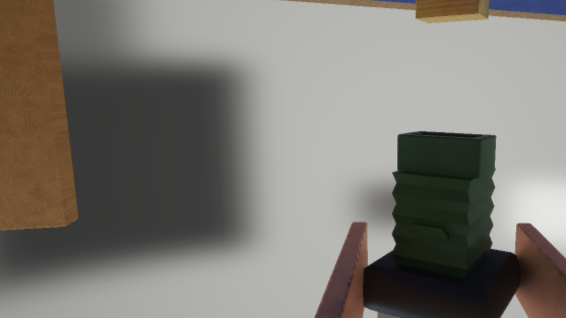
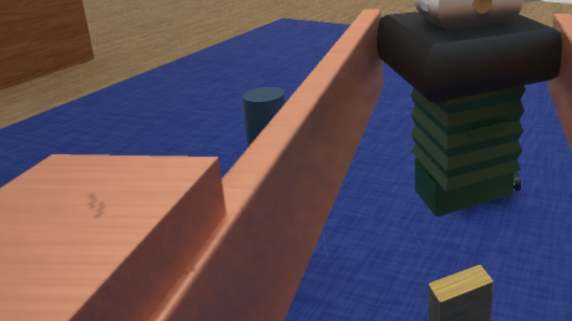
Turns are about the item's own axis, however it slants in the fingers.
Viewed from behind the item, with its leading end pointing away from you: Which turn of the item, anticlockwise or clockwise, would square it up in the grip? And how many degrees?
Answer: clockwise, 28 deg
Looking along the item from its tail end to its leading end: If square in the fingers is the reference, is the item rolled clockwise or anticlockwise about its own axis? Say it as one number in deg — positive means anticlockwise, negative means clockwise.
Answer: 28
